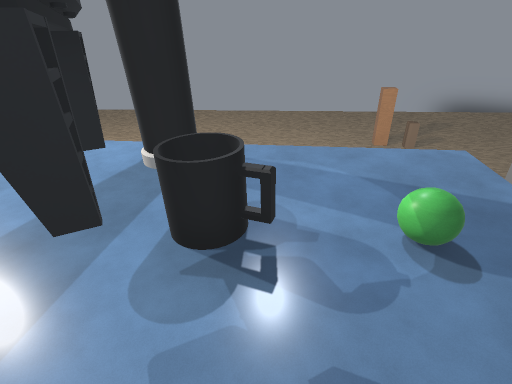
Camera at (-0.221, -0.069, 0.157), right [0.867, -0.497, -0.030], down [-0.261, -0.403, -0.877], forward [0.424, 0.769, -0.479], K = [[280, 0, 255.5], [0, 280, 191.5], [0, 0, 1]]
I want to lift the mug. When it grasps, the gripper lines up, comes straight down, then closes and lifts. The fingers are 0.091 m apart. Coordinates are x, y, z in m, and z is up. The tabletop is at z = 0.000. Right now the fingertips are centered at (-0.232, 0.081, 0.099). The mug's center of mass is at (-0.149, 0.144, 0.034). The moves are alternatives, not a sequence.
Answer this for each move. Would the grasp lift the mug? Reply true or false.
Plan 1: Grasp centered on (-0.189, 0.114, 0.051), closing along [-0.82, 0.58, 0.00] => false
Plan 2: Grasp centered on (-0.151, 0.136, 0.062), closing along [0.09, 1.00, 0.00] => false
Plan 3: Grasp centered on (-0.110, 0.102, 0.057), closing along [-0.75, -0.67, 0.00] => true
